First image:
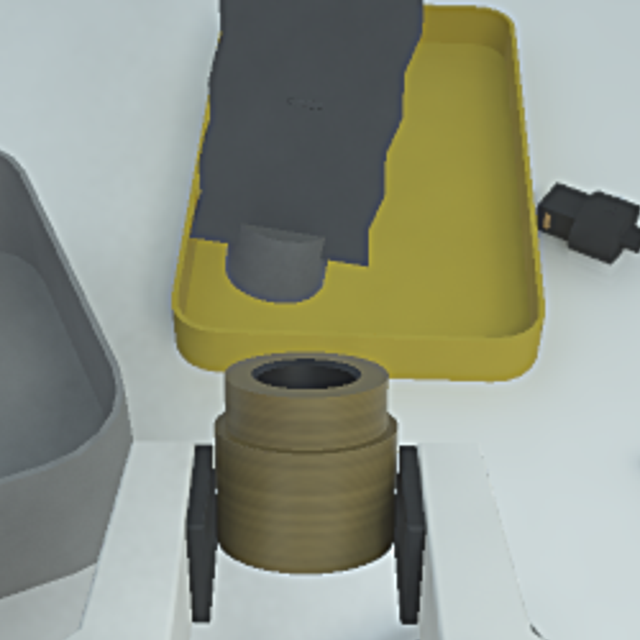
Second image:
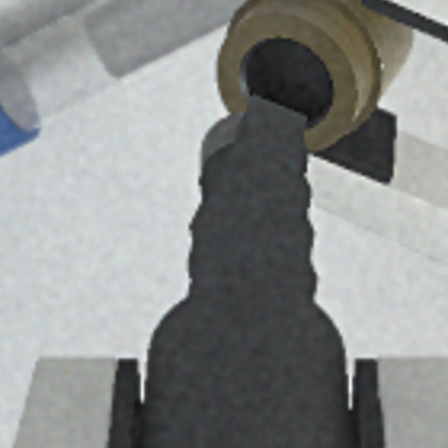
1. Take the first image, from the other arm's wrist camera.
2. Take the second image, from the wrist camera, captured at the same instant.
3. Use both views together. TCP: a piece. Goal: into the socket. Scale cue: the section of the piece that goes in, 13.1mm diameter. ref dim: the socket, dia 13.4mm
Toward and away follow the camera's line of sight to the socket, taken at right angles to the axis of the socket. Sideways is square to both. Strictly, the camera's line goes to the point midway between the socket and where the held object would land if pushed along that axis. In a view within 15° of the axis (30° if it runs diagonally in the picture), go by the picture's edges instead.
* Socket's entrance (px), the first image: (306, 373)
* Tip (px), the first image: (273, 276)
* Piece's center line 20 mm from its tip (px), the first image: (298, 133)
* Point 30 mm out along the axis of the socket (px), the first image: (307, 143)
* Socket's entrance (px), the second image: (285, 85)
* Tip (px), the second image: (246, 152)
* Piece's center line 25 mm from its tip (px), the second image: (246, 245)
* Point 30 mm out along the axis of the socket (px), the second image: (207, 183)
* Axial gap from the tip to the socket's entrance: 13 mm
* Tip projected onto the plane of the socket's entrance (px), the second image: (279, 110)
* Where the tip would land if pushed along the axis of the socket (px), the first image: (274, 375)
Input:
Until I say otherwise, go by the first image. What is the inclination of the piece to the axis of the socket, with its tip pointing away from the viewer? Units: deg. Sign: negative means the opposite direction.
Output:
+20
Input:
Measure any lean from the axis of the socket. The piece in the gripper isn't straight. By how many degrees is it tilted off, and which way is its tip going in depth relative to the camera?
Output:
20°, tip away from the camera
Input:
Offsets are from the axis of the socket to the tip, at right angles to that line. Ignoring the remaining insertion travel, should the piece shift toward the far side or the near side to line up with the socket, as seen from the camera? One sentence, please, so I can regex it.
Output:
It should shift toward the far side.
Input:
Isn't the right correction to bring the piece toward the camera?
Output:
No
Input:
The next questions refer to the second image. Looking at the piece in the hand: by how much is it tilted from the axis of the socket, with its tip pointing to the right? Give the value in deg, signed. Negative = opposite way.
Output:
-17
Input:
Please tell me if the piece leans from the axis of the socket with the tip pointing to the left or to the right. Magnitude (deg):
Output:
17° left
